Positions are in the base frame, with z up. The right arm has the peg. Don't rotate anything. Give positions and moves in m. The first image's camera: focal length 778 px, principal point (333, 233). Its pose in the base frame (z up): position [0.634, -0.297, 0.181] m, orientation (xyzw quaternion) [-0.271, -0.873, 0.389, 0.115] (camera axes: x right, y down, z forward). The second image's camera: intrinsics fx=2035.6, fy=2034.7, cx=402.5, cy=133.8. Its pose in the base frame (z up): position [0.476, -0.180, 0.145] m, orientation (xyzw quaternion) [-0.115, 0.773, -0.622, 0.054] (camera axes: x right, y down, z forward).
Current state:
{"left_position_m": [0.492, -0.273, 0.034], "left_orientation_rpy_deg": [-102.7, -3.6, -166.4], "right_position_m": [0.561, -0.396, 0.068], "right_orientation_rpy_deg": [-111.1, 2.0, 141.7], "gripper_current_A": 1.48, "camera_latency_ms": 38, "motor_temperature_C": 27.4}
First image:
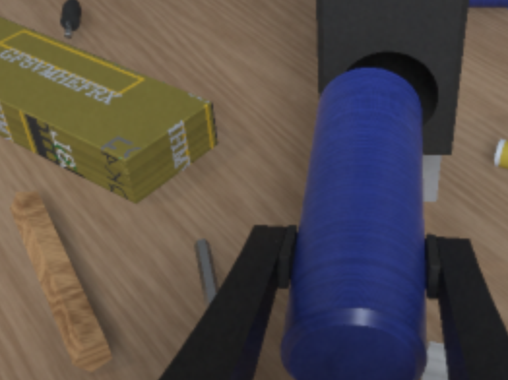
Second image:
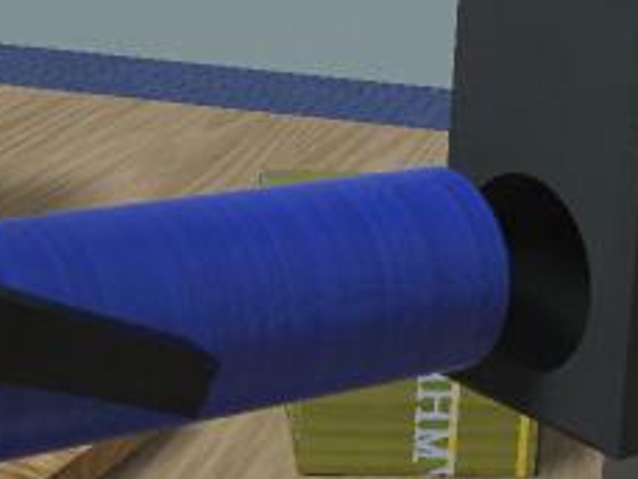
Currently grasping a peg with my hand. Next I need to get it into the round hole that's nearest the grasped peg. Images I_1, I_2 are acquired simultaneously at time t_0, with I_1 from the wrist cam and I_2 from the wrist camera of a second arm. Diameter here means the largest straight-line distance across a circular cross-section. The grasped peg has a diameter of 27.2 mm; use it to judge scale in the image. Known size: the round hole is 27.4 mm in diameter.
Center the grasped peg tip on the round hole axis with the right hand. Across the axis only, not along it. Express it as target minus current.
[-0.004, 0.003, -0.001]
